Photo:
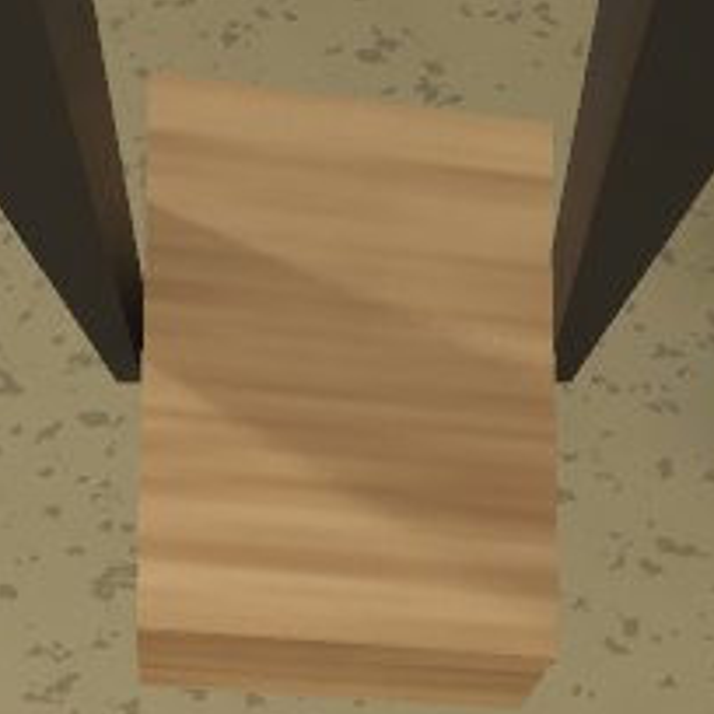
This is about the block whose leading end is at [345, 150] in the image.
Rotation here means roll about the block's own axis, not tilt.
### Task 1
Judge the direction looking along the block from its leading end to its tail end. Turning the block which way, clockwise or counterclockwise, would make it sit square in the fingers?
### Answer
clockwise

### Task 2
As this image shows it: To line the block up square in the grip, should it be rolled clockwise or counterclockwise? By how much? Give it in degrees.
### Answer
counterclockwise, 8°

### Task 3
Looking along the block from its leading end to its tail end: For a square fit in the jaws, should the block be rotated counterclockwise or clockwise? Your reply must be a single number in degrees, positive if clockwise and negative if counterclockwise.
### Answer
8
